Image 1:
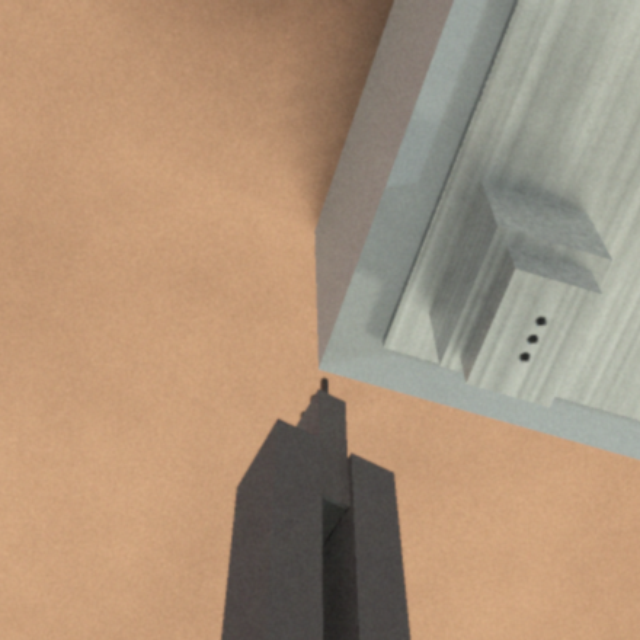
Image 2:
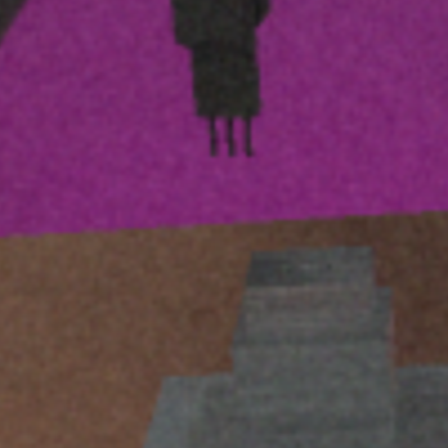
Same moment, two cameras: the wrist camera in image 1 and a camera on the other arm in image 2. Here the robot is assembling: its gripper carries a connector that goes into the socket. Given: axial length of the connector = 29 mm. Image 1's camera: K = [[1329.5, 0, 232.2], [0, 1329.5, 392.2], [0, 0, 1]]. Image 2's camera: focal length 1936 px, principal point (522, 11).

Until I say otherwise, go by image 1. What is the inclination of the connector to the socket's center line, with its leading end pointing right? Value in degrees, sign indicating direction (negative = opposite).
+0.5

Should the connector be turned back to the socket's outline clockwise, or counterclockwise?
counterclockwise

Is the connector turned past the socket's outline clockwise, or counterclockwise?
clockwise

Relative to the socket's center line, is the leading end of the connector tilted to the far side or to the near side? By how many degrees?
1.2° to the far side

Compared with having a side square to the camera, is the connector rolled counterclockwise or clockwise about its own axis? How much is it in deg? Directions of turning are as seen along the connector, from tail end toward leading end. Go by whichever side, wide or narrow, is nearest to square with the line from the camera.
27.8° clockwise

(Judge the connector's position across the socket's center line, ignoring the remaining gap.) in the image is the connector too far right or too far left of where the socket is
too far left

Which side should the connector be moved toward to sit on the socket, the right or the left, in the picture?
right
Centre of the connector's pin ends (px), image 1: (314, 398)
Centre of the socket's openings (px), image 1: (533, 340)
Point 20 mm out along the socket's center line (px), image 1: (561, 422)
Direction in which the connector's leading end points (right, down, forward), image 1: [0.06, -0.46, 0.89]
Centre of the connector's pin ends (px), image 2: (231, 156)
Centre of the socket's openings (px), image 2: (309, 266)
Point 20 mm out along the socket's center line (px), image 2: (297, 125)
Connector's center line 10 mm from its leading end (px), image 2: (226, 89)
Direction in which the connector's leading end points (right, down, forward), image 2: [0.02, 0.95, 0.31]
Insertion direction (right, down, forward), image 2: [0.04, 0.95, 0.32]
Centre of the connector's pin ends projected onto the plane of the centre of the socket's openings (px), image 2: (235, 196)
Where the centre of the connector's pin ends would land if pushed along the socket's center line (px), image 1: (313, 373)
